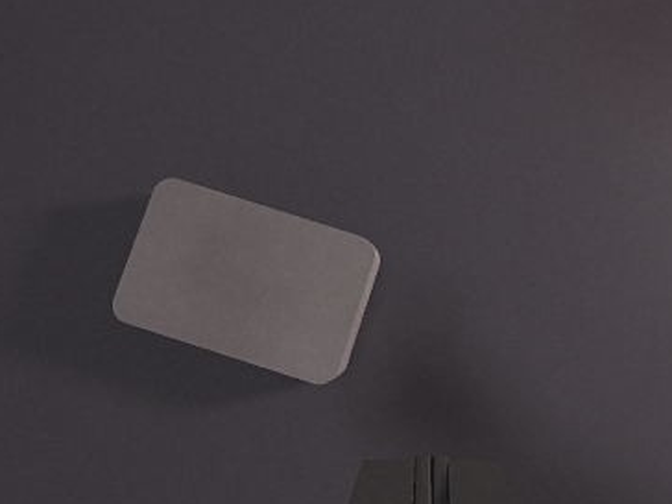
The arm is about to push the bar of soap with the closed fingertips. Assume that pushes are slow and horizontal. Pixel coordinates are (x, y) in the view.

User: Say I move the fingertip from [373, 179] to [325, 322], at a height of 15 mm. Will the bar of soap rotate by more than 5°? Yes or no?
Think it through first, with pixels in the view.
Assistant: In the view, it goes mostly down.
The center of mass is at [253, 281].
The push's line passes right of the center of mass.
Pushing down, right of the center of mass, turns it clockwise.
Answer: Yes
